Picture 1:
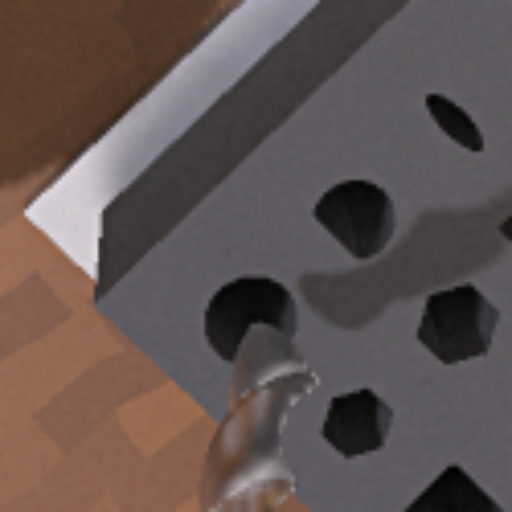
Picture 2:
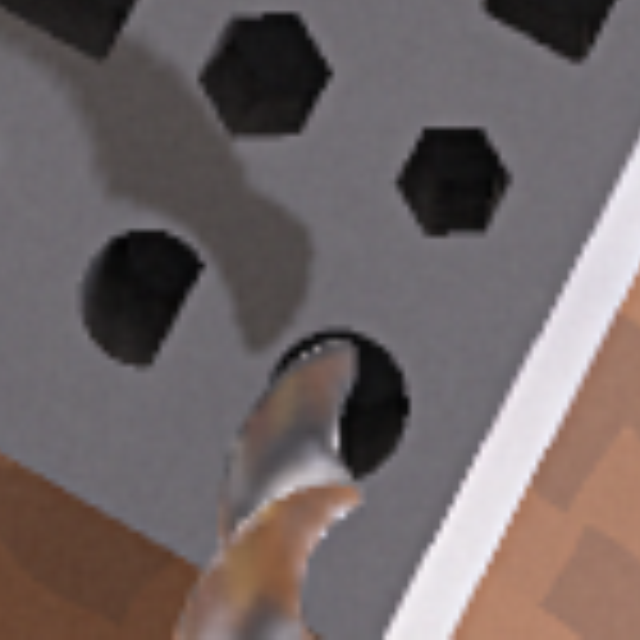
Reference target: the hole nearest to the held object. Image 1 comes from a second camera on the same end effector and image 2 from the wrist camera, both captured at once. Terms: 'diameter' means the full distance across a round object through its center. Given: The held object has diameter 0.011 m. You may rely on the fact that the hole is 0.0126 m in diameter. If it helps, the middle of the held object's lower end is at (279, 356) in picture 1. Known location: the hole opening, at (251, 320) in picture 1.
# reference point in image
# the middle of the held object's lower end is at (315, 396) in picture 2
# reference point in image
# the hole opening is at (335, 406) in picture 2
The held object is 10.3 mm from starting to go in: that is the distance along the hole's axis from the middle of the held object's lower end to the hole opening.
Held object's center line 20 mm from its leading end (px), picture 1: (262, 425)
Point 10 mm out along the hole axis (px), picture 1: (254, 356)
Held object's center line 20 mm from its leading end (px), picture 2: (288, 504)
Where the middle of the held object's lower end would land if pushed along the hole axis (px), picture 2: (325, 368)
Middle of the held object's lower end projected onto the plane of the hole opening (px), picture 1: (275, 320)

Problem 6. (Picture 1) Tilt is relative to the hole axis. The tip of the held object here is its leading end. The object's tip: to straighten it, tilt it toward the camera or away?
Toward, by 4.7°.

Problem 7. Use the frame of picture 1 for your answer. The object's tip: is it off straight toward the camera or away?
Away, by 4.7°.

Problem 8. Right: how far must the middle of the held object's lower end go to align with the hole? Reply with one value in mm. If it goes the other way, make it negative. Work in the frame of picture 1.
-3

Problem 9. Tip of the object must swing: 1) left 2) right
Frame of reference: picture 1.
1

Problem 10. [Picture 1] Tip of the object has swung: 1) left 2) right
2
